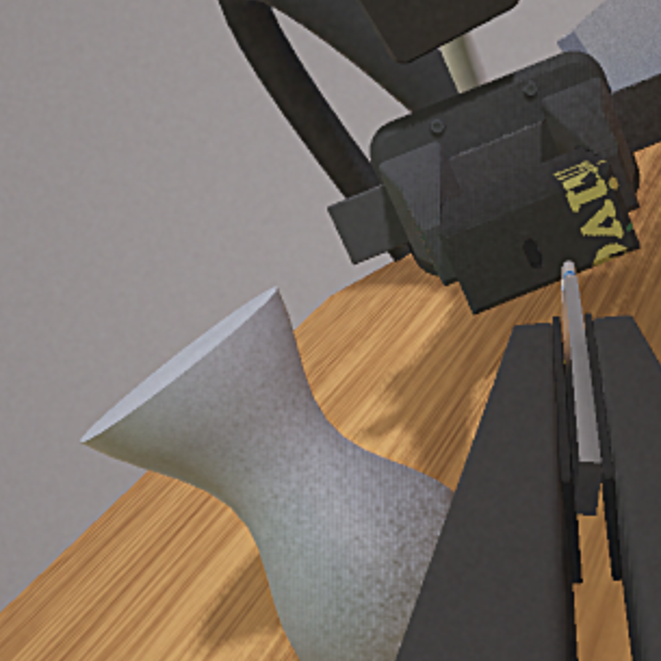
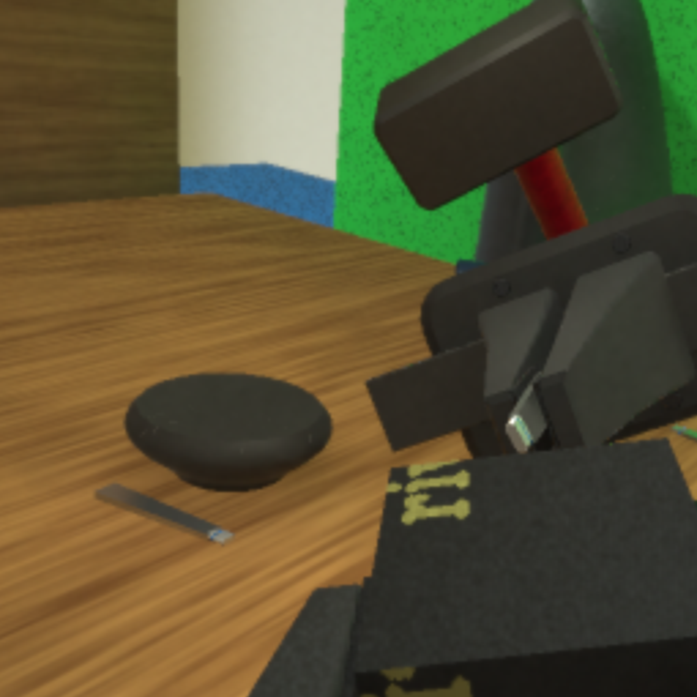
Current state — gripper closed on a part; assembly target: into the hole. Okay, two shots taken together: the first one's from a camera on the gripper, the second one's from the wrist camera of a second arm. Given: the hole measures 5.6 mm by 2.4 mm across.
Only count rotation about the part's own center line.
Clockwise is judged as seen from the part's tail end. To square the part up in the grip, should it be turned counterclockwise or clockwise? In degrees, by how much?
9° counterclockwise

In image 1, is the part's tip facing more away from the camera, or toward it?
away

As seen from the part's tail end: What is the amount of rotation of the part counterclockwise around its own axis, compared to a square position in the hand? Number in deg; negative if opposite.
-9

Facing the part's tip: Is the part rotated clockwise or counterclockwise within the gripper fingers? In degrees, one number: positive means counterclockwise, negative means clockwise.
+9

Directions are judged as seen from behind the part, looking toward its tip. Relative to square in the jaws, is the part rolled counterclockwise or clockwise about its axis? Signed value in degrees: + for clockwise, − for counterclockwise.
+9
